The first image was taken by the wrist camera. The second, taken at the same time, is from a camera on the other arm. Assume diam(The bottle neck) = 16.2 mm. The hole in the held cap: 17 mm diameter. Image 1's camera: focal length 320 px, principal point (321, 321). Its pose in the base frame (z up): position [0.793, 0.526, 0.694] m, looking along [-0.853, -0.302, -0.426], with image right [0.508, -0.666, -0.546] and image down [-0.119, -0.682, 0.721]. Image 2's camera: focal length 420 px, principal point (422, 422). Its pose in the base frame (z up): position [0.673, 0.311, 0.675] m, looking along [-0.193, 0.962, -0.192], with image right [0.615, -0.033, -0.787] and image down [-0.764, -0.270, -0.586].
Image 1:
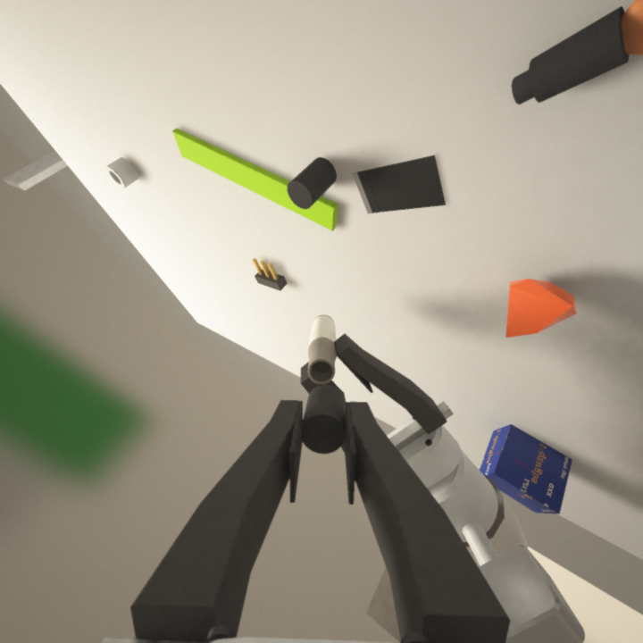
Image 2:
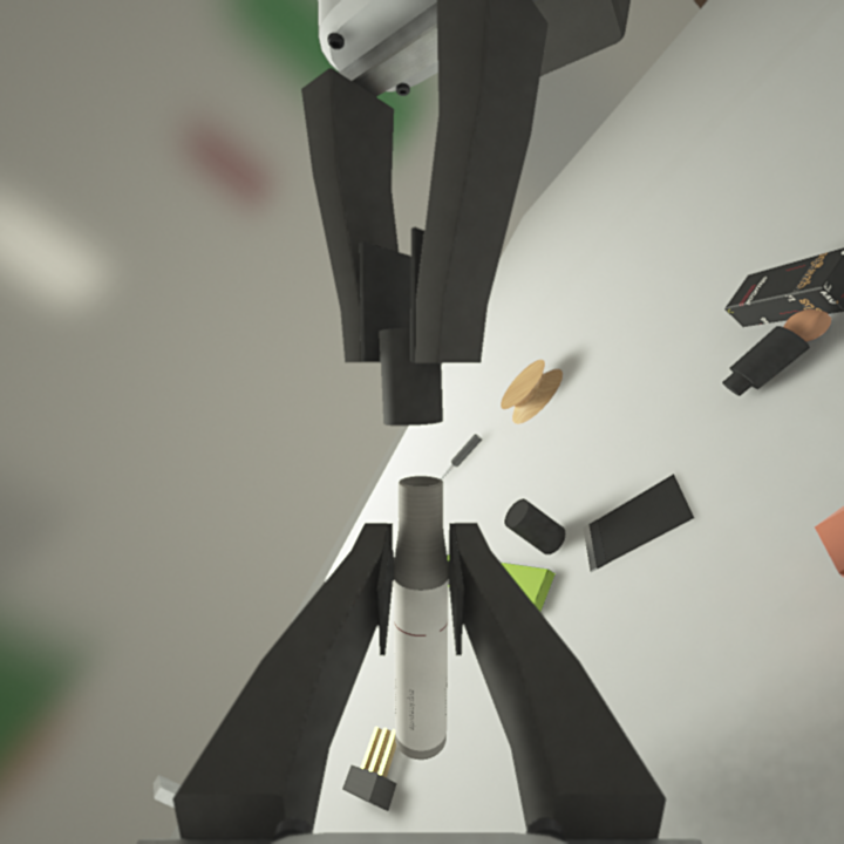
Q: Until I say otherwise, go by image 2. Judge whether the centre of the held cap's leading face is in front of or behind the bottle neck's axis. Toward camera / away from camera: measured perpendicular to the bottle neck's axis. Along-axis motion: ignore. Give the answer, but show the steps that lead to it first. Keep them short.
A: Image 2: leading end at (413, 422), bottle neck at (420, 481)
Image 1: leading end at (326, 401), bottle neck at (321, 371)
Let g be the gap along the axis, d the offset away from image 2's camera, and s the offset to the right in image 2
s ≈ -2.4 mm
In image 2 it looks 19.0 mm out along the axis: 0.96 g + 0.28 d = 19.0
In image 1 it looks 15.3 mm out along the axis: 0.4 g - 0.67 d - 0.63 s = 15.3
Solving: g = 22.0 mm, d = -7.5 mm
Answer: In front

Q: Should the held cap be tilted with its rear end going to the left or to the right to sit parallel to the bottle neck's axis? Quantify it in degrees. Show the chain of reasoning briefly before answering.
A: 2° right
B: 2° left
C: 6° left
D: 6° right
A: Leading end at (413, 422)
20 mm back along its center line: (411, 361)
If it were straight, that would be at (413, 361)
The difference has a component of 2.2 px to the left
At about 3.1 px/mm, that's 2.2 / 3.1 = 0.7 mm
Its rear end leans asin(0.7 / 20) = 2° that way, so its leading end points to the right
Answer: A

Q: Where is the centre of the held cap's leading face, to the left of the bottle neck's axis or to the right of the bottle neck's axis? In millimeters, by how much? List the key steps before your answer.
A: Leading end at (413, 422), bottle neck at (420, 481)
Gap along the axis ≈ 22.0 mm
Pushed straight on, it lands at (413, 487)
Its miss has a component of 7.1 px to the left
Scale that way ≈ 2.9 px/mm
Offset = 7.1 / 2.9 = 2.4 mm
Answer: 2.4 mm left
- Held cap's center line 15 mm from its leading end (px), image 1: (324, 416)
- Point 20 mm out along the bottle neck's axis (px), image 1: (320, 387)
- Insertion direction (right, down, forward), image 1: [0.02, -0.26, 0.97]
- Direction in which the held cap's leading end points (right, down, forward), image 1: [0.07, -0.25, 0.97]
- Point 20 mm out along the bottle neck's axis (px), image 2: (420, 425)
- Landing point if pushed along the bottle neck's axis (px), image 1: (326, 383)
